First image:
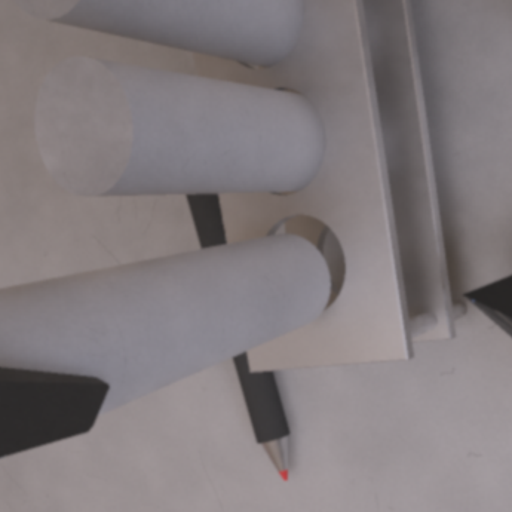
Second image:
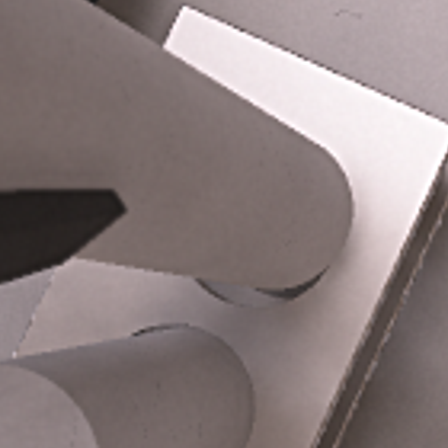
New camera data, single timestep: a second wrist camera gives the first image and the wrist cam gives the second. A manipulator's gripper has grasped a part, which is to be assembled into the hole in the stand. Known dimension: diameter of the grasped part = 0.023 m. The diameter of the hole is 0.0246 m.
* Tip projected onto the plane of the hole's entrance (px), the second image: [281, 211]
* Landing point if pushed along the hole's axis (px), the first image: [295, 279]
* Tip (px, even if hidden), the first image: [289, 280]

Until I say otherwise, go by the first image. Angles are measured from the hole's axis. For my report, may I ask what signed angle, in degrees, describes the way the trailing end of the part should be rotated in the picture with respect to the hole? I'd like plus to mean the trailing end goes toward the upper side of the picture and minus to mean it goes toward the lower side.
+3°
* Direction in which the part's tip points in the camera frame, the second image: [0.06, 0.16, 0.99]
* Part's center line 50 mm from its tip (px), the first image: [167, 319]

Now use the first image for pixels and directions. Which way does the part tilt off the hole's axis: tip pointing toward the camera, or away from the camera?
Away

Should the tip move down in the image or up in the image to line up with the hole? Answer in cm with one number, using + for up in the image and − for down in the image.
0.3

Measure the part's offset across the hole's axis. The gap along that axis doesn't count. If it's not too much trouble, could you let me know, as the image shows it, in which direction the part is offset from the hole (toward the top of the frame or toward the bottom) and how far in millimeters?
Toward the bottom of the frame, 3 mm

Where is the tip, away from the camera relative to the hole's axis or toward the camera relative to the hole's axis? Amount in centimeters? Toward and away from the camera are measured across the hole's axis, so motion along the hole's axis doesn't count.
Away, 0.2 cm

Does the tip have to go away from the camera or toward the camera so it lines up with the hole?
Toward
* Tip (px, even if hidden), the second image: [277, 211]
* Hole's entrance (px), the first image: [301, 265]
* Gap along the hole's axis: 0.3 cm
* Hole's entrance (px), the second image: [257, 224]
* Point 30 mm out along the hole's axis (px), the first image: [227, 278]
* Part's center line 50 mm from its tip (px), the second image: [154, 165]
